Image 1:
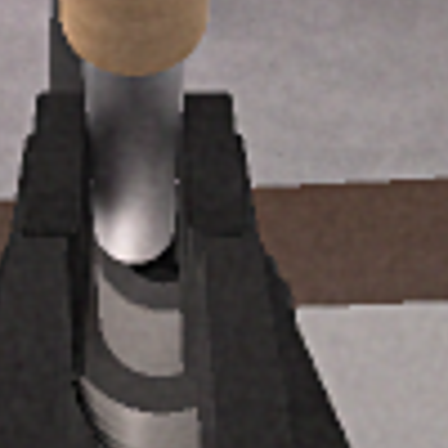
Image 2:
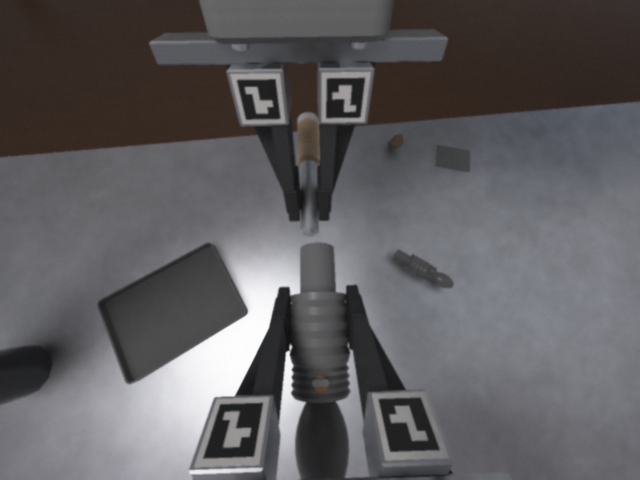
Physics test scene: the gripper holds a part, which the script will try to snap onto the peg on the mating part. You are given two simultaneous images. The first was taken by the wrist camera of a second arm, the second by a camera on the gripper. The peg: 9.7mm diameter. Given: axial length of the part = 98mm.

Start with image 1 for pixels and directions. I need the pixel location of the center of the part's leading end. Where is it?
(163, 244)

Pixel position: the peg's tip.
(134, 229)

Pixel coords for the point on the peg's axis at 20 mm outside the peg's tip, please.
(134, 293)

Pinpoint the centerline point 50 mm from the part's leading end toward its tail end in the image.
(156, 373)

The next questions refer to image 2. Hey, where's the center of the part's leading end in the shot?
(317, 248)

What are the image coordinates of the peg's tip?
(309, 234)

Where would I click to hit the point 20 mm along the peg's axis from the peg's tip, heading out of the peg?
(310, 273)

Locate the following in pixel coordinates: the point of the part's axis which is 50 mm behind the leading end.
(319, 356)

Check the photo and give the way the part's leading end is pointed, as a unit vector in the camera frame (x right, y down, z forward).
[-0.03, -0.94, 0.35]

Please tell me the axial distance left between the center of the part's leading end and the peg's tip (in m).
0.0069 m

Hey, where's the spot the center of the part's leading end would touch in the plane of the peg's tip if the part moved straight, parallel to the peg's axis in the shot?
(316, 235)

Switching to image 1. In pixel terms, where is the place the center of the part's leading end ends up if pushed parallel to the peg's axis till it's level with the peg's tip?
(164, 220)

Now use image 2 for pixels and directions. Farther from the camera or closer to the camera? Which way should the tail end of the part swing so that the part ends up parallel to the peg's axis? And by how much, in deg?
0°

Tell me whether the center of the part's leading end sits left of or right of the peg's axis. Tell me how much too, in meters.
right, 0.0036 m

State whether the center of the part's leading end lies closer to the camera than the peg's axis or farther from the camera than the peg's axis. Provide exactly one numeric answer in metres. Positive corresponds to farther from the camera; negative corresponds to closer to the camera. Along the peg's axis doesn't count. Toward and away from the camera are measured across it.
0.0011

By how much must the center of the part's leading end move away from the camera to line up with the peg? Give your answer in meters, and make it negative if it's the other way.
-0.0011

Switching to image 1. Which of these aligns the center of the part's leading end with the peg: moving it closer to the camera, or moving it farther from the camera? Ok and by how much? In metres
closer, 0.0013 m

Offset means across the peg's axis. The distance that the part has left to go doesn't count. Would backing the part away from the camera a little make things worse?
Yes
